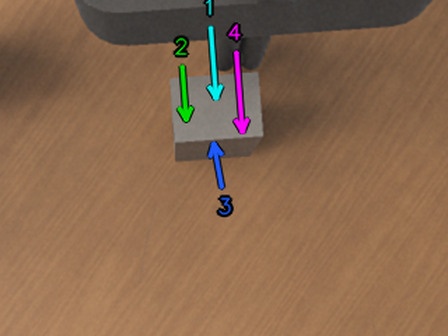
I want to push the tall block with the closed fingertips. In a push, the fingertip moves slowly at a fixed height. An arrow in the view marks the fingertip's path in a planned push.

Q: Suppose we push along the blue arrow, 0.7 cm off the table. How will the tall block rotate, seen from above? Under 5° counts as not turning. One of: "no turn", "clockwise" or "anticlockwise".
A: no turn
